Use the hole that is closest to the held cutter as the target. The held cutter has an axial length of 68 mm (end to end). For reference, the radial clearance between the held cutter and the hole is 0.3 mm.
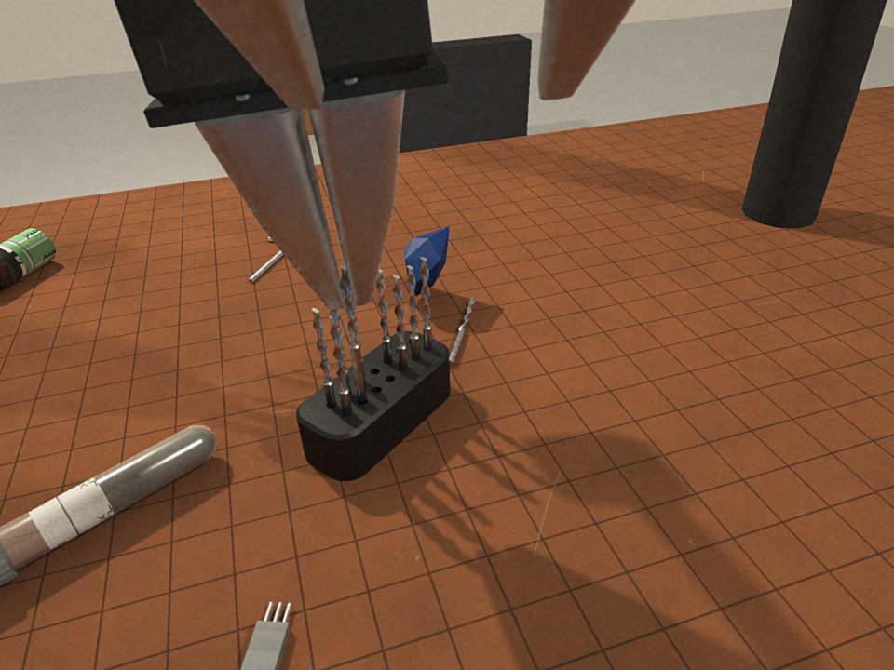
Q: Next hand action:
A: It's lined up and straight, so guide it straight in.
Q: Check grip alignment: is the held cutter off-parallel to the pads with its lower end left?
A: yes
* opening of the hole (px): [362, 401]
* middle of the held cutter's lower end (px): [362, 399]
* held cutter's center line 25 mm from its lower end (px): [356, 355]
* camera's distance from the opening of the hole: 29.1 cm
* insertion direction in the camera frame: [0.03, 0.81, 0.58]
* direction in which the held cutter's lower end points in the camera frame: [0.04, 0.81, 0.58]
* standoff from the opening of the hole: 1 mm
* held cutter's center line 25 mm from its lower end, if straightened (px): [356, 355]
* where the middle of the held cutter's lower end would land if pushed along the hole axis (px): [362, 401]
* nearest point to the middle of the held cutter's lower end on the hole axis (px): [362, 399]
